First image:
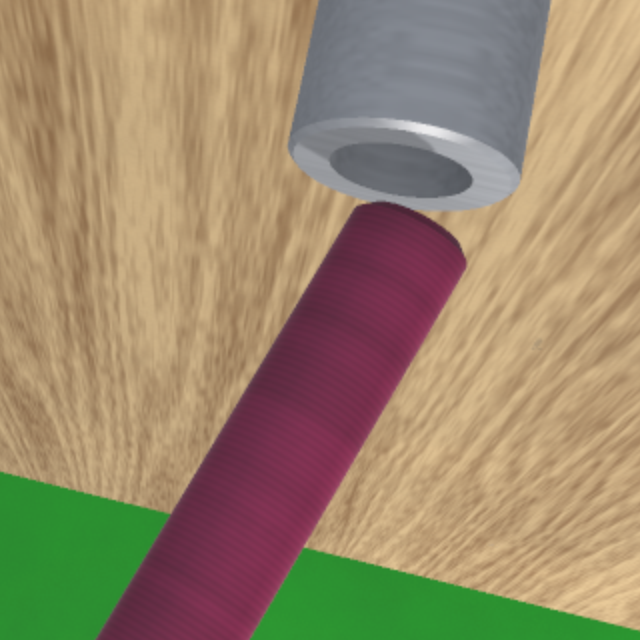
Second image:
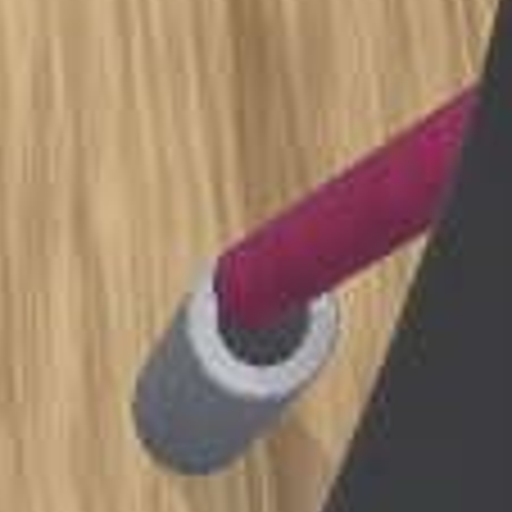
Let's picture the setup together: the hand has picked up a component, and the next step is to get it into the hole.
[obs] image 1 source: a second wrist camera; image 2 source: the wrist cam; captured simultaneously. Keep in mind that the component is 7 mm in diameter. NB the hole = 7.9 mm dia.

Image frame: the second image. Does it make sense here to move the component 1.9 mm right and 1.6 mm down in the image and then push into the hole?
No. Swing the component's tail end 17 degrees left and 5 degrees down in the image, pivoting on its tip. Then make that move, and push it straight in.
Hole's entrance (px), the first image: (399,170)
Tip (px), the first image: (415,228)
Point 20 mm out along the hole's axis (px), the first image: (334,508)
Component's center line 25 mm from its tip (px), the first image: (195,599)
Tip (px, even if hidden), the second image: (247,287)
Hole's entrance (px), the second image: (263,315)
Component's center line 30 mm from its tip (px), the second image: (427,174)
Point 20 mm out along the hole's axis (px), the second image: (304,261)
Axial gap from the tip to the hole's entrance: 2.6 mm
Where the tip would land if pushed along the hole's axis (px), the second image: (243,294)
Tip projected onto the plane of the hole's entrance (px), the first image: (423,187)
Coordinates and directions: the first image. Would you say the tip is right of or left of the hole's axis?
Right
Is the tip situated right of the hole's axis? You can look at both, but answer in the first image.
Yes
